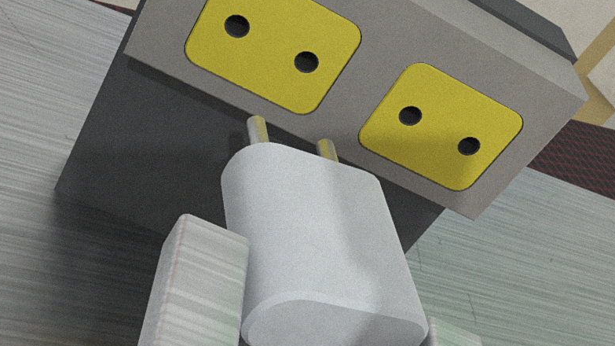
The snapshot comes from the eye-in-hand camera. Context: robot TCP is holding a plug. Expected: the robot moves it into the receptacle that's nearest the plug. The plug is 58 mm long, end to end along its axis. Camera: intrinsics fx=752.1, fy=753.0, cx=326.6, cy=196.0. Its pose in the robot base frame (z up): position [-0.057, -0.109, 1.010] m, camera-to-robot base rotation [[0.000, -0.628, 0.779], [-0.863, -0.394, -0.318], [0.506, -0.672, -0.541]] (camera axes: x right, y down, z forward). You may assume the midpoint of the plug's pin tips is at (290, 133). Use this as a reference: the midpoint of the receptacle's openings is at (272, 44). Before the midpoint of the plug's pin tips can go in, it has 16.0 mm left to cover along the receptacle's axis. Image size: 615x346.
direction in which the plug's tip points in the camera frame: [-0.19, -0.70, 0.68]
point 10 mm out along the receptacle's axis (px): (269, 64)
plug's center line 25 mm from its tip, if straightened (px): (286, 199)
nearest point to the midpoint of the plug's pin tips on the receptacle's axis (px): (268, 77)
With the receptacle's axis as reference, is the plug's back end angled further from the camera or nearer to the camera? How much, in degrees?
5.7° further
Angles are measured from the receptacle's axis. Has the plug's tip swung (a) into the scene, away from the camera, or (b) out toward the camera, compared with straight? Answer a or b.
b
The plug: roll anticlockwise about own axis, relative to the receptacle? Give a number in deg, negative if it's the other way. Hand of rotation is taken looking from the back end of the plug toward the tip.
-0.1
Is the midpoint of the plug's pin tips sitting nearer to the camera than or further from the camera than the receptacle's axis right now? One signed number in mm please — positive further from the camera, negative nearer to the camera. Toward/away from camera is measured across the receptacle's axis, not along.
14.4
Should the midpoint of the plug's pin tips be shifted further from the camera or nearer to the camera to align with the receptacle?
nearer
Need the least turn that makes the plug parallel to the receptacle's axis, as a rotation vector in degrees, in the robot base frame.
[0, 0, -13]
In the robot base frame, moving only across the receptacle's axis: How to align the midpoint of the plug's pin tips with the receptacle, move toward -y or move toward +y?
+y
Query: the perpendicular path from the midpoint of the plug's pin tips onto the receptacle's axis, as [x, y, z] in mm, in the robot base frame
[0.0, 11.6, 10.6]
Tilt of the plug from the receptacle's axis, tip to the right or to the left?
left
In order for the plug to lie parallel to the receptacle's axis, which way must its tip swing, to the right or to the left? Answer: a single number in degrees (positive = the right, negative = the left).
11.6
